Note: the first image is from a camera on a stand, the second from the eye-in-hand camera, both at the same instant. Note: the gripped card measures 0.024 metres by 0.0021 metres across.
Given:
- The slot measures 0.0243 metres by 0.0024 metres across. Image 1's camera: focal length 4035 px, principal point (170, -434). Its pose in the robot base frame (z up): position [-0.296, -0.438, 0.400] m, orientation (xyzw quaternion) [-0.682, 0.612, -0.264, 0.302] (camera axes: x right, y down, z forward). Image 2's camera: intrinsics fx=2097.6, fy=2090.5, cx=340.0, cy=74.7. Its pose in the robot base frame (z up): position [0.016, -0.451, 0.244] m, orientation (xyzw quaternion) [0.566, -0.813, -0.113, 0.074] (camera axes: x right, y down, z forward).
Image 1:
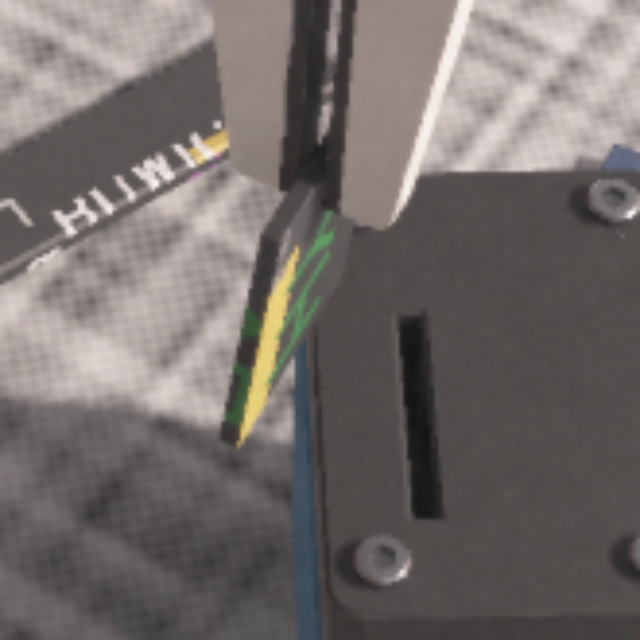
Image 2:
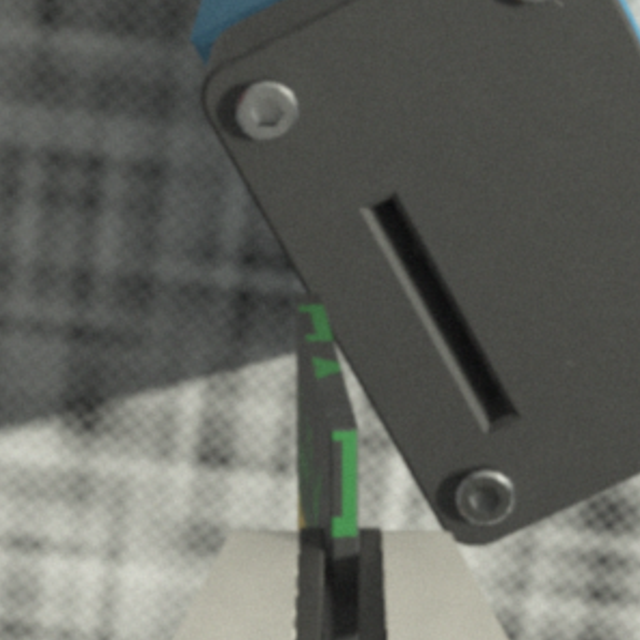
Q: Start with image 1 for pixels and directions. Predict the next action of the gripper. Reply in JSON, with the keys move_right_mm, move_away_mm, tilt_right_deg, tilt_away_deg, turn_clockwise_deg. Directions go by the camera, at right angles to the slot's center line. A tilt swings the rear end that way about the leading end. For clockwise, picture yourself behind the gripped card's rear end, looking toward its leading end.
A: {"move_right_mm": 13.7, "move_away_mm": 1.1, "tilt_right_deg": -7, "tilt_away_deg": -1, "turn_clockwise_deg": -28}
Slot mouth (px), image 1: (417, 412)
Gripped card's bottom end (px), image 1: (281, 357)
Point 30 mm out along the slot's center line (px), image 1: (427, 223)
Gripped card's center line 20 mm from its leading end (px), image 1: (308, 231)
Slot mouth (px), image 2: (441, 314)
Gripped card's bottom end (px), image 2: (308, 421)
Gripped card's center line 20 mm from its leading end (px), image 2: (329, 514)
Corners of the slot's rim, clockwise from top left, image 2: (368, 210), (392, 199), (512, 416), (489, 427)
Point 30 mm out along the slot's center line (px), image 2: (456, 458)
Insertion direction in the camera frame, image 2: [0.01, -0.27, 0.96]
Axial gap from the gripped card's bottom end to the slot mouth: 9.4 mm
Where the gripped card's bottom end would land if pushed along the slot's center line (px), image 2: (310, 378)
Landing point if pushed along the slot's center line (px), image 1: (280, 414)

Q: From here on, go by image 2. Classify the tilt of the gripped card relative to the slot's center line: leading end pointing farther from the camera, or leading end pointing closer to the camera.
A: Farther
